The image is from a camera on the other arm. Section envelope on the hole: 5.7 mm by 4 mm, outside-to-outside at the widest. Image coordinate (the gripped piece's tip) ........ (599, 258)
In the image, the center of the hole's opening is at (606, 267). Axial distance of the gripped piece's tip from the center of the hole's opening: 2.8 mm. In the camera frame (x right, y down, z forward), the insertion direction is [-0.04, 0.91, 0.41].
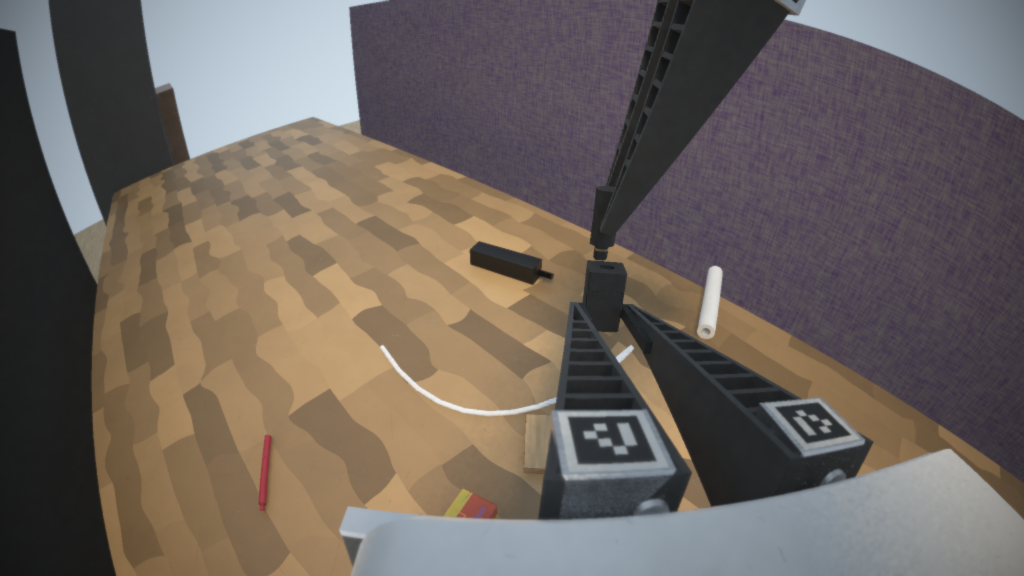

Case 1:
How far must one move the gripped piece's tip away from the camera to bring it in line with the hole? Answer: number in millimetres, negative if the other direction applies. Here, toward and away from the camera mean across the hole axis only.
-0.7
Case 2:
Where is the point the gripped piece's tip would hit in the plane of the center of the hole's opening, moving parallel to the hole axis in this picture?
(599, 265)
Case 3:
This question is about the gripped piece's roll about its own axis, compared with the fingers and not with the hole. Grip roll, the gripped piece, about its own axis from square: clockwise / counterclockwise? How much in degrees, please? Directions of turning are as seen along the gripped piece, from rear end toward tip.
Hard to tell from this view: somewhere between 17 degrees clockwise and 16 degrees counterclockwise. A closer look or another angle would help.
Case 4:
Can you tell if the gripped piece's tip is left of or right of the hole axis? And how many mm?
left, 2.9 mm
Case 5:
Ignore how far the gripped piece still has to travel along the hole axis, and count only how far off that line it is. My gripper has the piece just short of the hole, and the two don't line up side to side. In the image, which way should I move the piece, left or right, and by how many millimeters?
Right, 2.9 mm
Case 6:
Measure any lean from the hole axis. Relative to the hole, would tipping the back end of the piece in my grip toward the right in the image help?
No
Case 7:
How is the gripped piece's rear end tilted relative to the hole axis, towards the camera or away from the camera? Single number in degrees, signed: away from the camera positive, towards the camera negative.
-12
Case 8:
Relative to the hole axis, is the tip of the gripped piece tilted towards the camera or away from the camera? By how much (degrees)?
away, 12 degrees
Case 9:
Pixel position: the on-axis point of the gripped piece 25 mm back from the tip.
(608, 195)
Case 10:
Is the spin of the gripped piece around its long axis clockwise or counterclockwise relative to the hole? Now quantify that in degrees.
Hard to tell from this view: somewhere between 5 degrees clockwise and 28 degrees counterclockwise. A closer look or another angle would help.
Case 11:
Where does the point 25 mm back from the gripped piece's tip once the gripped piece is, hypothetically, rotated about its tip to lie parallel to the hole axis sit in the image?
(607, 190)
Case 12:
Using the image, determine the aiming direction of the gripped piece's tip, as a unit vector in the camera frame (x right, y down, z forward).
[-0.01, 0.81, 0.59]
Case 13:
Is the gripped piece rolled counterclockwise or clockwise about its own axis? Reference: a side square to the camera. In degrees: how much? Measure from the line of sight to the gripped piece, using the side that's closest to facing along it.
Hard to tell from this view: probably between 0 degrees and 33 degrees counterclockwise. A closer look or another angle would help.
